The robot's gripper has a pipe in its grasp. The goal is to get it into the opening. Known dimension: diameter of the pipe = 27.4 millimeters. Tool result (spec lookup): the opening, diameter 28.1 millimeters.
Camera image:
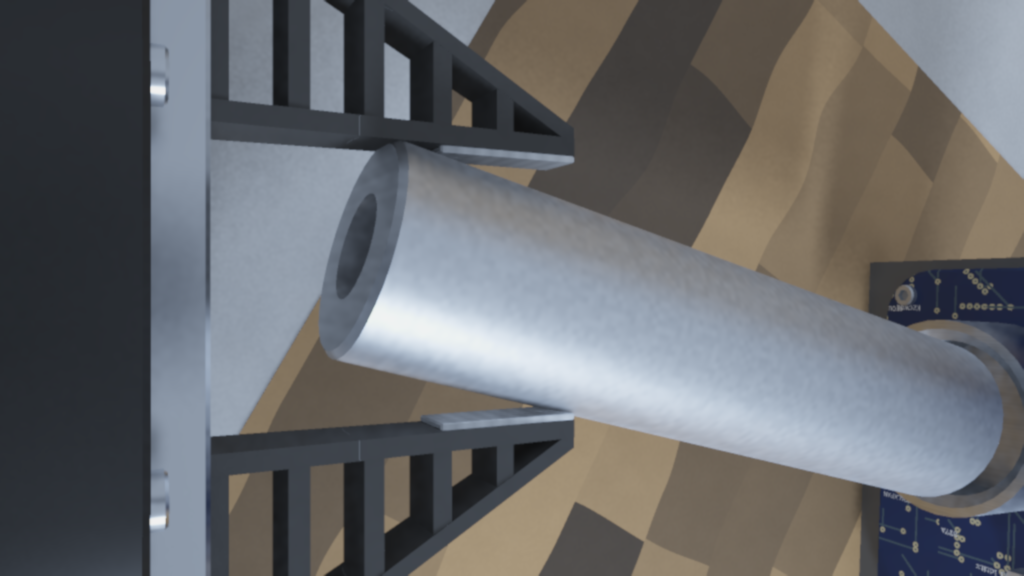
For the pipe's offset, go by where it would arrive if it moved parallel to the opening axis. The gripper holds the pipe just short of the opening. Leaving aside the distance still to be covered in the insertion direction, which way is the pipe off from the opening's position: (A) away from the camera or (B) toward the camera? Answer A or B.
B

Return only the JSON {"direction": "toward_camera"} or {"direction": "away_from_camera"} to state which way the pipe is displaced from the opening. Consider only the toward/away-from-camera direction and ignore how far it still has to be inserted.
{"direction": "toward_camera"}

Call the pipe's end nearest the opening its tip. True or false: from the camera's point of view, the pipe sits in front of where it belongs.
True

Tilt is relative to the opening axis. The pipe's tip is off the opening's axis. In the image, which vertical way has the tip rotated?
Down

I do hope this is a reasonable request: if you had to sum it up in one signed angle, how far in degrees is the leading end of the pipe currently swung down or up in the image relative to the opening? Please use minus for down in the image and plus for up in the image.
-12°

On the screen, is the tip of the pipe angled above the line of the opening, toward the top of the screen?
No
